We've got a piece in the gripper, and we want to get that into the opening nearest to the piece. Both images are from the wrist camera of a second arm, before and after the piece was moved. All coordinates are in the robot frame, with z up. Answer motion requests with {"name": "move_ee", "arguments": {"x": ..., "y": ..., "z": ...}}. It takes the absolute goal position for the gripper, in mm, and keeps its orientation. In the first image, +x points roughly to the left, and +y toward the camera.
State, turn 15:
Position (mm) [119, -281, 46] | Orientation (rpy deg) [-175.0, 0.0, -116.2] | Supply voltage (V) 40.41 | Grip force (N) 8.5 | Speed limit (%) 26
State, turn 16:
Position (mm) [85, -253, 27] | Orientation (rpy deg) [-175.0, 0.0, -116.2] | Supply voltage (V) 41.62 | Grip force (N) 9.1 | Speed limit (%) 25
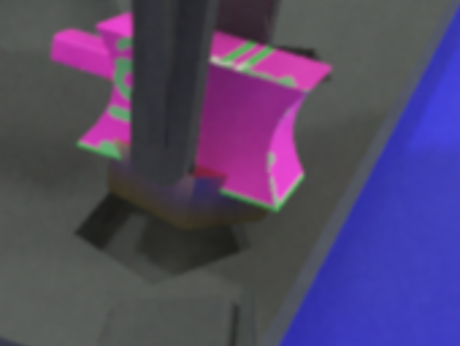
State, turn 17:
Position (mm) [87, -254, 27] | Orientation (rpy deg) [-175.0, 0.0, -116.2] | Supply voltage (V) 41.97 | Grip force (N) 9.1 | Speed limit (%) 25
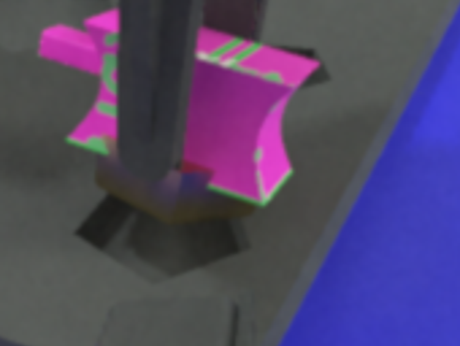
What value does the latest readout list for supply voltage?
41.97 V

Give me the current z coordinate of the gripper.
27

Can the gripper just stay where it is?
{"name": "move_ee", "arguments": {"x": 87, "y": -254, "z": 27}}
